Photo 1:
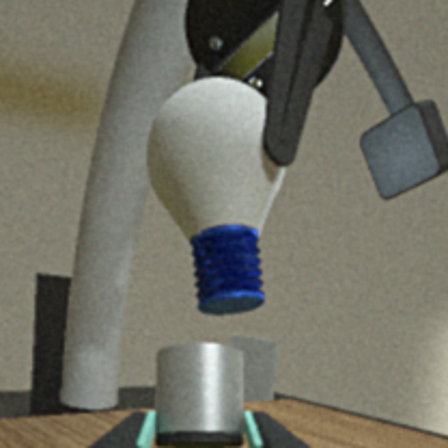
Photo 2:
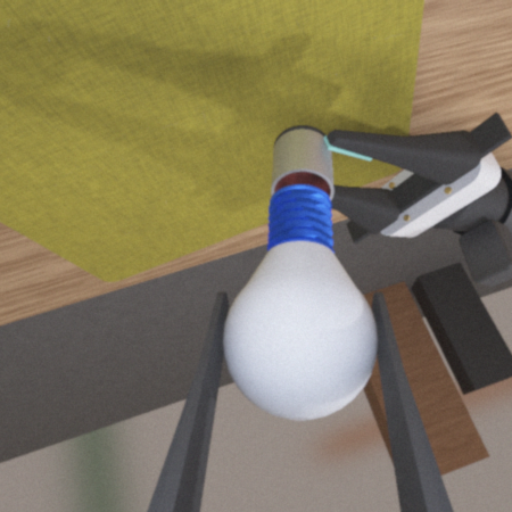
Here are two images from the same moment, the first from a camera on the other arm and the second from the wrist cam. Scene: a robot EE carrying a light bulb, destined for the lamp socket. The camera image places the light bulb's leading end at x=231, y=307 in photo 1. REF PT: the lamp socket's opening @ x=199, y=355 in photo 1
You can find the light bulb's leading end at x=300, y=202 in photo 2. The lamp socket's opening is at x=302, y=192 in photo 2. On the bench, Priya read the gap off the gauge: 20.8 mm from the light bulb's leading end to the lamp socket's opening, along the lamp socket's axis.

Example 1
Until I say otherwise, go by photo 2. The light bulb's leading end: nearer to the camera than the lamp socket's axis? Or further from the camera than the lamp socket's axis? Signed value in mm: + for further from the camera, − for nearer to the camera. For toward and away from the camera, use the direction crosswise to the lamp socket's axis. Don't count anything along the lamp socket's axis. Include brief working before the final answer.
Photo 2: leading end at x=300, y=202, lamp socket at x=302, y=192
Photo 1: leading end at x=231, y=307, lamp socket at x=199, y=355
Let g be the gap along the axis, d the offset away from photo 2's camera, and s the offset to the right in photo 2
s ≈ -1.0 mm
In photo 2 it looks 3.9 mm out along the axis: 0.72 g + 0.7 d = 3.9
In photo 1 it looks 17.5 mm out along the axis: 0.97 g + 0.15 d + 0.19 s = 17.5
Solving: g = 20.7 mm, d = -15.7 mm
Answer: -15.7

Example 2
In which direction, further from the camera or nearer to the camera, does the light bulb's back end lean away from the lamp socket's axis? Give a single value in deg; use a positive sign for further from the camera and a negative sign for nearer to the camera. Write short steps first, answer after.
If it were straight, the light bulb would be seen about 47° from end-on
It's seen about 54° from end-on
Its back end leans 54 - 47 = 7° further from the camera, so its leading end points nearer to the camera
Answer: +7

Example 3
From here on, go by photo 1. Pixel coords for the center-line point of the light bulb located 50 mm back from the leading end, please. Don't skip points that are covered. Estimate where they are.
x=217, y=178

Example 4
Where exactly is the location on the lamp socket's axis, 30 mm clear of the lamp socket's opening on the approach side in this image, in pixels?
x=199, y=271

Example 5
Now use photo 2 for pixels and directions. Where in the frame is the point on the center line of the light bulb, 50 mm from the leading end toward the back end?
x=300, y=318

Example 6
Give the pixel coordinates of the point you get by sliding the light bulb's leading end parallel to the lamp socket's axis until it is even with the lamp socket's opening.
x=300, y=167

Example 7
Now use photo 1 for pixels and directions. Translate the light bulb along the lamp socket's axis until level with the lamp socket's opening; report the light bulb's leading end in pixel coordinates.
x=232, y=362
